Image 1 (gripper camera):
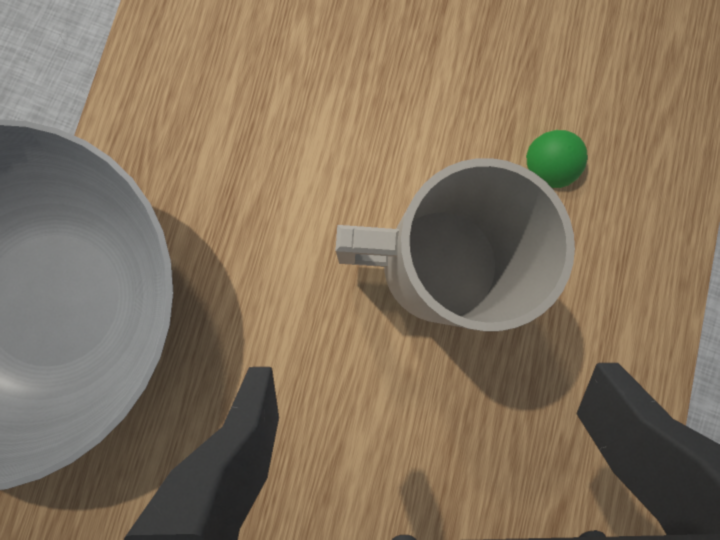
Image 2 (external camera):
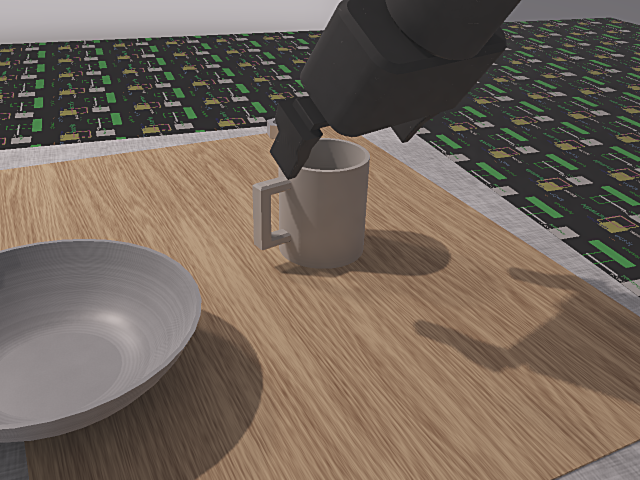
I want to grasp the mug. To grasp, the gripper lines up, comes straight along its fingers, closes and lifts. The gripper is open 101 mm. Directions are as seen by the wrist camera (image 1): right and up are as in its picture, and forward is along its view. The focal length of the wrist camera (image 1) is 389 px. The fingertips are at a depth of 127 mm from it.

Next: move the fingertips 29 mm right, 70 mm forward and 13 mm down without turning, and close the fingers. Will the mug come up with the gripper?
No

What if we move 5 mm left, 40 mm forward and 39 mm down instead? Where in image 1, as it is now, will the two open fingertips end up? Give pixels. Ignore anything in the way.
[283, 457] and [519, 453]

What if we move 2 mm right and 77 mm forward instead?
[311, 347] and [504, 344]

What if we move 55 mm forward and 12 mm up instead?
[301, 330] and [517, 328]
